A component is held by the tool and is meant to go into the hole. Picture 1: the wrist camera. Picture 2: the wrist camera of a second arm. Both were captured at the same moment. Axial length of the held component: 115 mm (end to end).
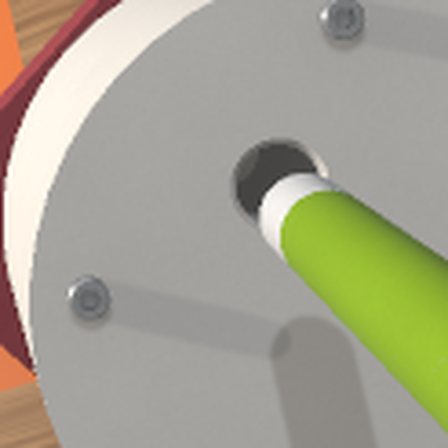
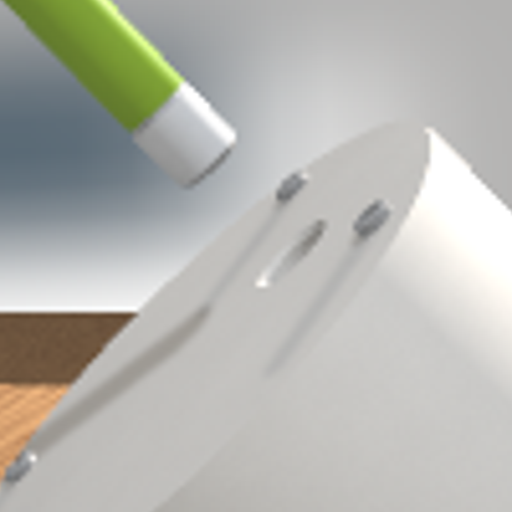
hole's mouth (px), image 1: (280, 187)
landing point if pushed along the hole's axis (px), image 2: (294, 247)
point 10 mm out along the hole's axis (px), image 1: (302, 201)
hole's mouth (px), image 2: (292, 254)

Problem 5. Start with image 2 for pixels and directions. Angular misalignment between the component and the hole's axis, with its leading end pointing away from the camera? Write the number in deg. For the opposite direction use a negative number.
-3

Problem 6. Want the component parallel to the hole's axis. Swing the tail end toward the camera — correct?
yes
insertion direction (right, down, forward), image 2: [0.70, 0.70, 0.15]
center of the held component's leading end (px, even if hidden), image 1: (303, 215)
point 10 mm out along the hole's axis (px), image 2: (242, 204)

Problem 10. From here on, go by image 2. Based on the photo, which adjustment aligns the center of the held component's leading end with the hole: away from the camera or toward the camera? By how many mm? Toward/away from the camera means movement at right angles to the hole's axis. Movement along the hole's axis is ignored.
toward, 2 mm

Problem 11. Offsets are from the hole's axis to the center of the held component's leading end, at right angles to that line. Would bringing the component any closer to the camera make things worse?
No
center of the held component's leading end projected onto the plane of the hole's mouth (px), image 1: (266, 191)
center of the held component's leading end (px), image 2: (212, 166)
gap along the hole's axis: 16 mm
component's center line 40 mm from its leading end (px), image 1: (414, 310)
